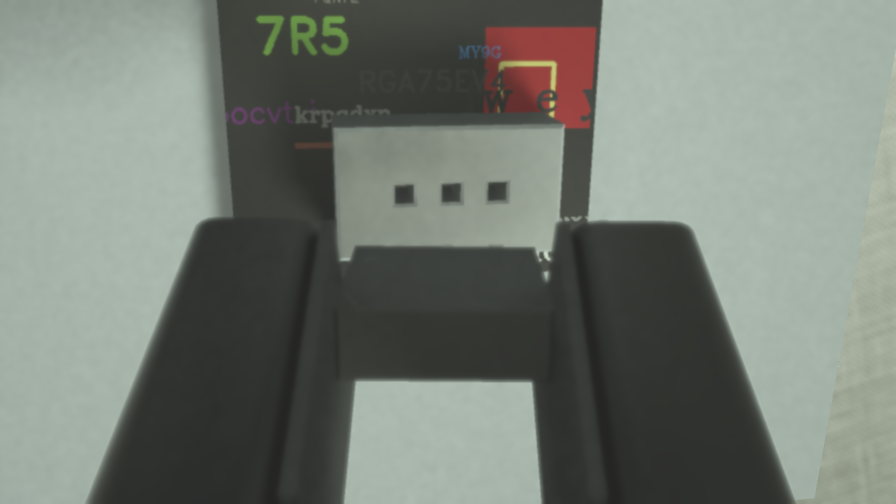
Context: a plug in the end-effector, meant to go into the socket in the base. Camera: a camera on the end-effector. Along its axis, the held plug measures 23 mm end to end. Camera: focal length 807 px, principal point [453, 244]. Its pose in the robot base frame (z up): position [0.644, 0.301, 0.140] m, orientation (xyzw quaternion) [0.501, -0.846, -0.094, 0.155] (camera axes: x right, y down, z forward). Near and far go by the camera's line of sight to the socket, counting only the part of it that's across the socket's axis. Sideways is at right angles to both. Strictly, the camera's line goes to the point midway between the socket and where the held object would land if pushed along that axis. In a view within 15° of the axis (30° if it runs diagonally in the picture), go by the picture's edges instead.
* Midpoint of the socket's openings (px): [451, 193]
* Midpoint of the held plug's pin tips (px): [445, 251]
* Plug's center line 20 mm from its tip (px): [444, 332]
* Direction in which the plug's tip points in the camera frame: [-0.01, -0.30, 0.95]
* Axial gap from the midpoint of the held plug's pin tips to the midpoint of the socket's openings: 7.0 mm
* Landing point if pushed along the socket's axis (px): [434, 230]

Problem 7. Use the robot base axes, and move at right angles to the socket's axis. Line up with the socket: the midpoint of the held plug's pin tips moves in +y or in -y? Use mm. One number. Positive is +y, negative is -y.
-3.5

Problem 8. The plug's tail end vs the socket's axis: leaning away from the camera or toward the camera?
Toward

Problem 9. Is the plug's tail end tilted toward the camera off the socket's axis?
Yes

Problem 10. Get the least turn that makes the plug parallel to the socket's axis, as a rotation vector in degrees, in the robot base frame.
[8, -5, 0]

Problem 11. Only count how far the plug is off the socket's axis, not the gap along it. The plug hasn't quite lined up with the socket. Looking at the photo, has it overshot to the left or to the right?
It has overshot to the left.

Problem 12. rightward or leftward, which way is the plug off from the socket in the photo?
leftward

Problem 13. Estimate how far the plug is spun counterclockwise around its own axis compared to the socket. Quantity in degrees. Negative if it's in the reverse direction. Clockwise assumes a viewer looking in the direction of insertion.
0

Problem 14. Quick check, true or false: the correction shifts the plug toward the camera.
True

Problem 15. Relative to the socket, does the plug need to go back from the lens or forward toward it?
Forward toward the lens, 2.8 mm.

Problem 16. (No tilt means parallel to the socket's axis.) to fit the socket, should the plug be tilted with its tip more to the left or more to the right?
left

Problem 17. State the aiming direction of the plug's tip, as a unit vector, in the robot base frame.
[-0.09, -0.14, -0.99]

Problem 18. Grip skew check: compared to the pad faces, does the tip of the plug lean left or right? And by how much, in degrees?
0°
